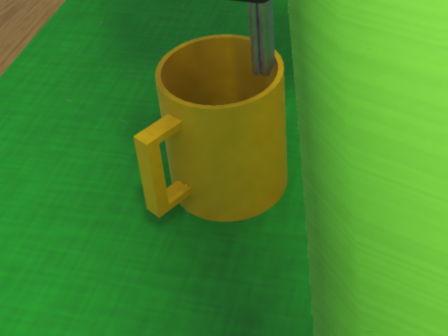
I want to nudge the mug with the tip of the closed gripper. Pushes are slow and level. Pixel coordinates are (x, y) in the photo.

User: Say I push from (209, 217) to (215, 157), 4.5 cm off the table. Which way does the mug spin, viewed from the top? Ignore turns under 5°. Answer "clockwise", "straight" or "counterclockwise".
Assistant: straight
